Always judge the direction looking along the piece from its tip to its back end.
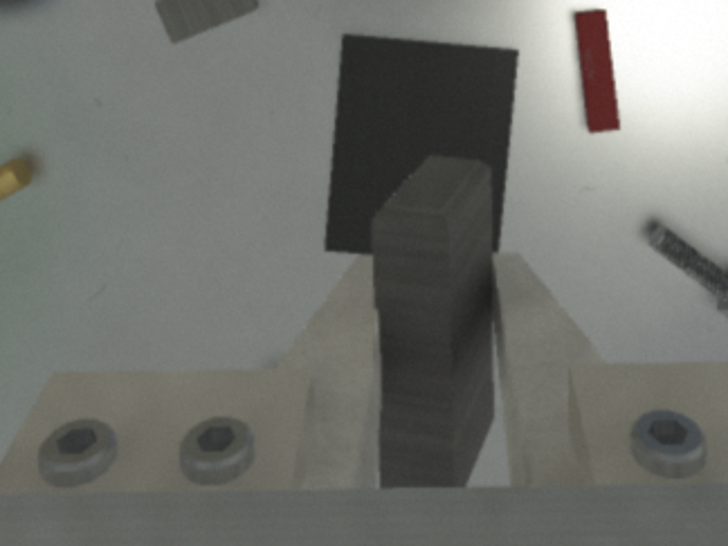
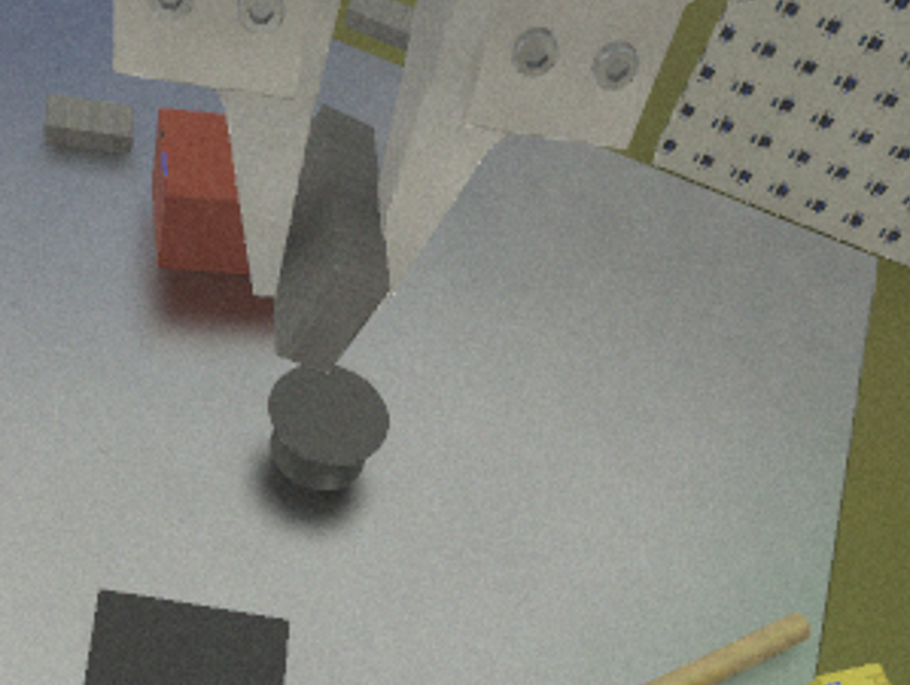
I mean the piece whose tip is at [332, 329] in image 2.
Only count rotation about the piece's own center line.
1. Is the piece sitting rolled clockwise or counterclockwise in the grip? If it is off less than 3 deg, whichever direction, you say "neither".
clockwise
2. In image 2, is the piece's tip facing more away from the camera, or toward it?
toward
